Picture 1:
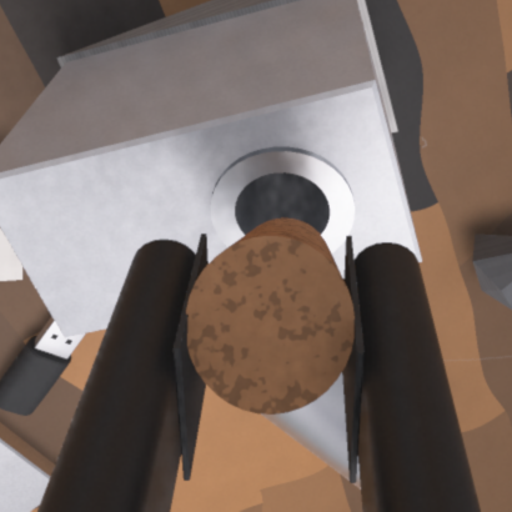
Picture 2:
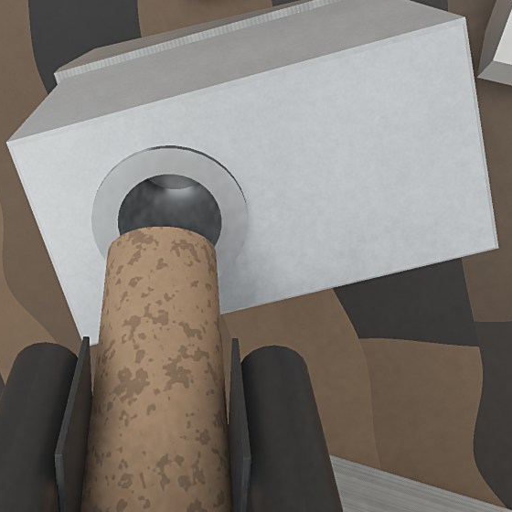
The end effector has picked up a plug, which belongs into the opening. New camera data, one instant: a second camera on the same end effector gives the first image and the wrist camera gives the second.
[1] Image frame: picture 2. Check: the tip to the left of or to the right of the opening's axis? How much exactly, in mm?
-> left, 0.9 mm
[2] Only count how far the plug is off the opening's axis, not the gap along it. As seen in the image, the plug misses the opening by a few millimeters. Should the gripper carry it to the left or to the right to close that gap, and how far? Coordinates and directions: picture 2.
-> To the right, 0.9 mm
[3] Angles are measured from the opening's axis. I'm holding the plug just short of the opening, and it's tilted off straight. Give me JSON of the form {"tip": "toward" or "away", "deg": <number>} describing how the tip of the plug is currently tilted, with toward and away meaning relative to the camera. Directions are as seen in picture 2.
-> {"tip": "toward", "deg": 33.4}
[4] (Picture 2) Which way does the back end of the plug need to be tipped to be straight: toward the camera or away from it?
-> The back end needs to be tipped toward the camera.
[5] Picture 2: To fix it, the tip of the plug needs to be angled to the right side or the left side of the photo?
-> It needs to be angled to the right side.
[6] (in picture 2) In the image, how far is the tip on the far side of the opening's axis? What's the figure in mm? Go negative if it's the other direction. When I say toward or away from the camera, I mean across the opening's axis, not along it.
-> -0.8
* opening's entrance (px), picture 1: (282, 212)
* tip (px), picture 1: (284, 267)
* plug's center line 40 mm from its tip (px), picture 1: (272, 314)
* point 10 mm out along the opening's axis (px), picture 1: (281, 244)
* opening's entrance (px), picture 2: (169, 223)
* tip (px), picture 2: (161, 255)
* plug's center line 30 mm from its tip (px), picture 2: (158, 435)
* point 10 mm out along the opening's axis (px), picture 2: (168, 245)
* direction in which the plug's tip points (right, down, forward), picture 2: [-0.01, -0.79, 0.61]
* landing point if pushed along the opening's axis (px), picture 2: (165, 218)
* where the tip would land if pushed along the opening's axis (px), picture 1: (286, 216)
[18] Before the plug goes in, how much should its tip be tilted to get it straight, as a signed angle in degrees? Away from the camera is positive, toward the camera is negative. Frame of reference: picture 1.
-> -33.5°
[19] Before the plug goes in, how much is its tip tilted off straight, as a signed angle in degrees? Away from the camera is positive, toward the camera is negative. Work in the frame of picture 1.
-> +33.5°
